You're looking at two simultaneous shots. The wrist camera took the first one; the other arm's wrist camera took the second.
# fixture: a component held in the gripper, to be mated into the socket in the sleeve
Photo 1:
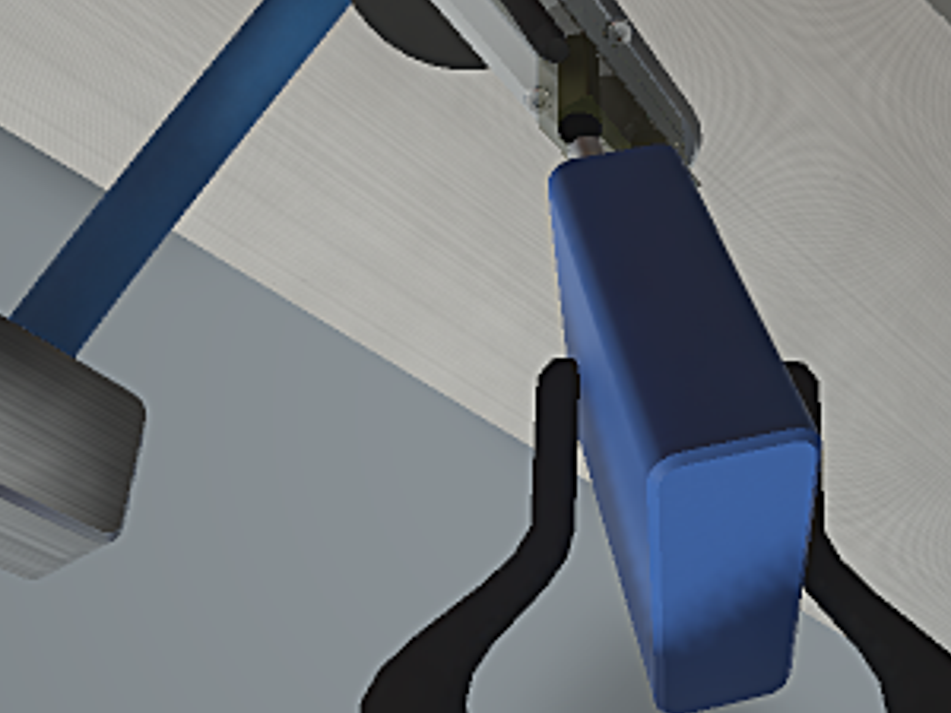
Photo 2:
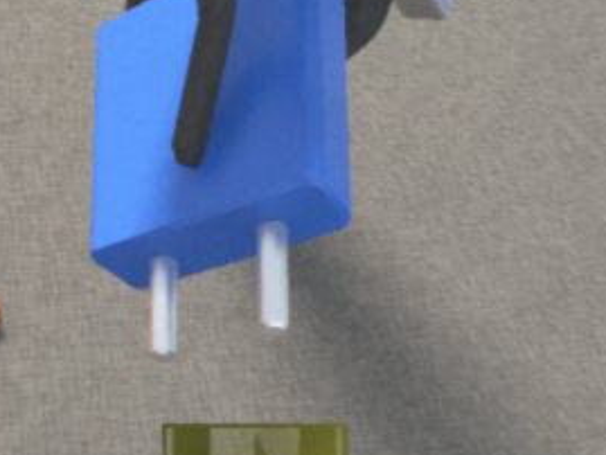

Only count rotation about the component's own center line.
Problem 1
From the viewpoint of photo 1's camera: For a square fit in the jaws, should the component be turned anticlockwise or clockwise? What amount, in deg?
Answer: 3 degrees clockwise
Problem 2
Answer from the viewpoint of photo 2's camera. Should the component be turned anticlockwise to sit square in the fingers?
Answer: yes
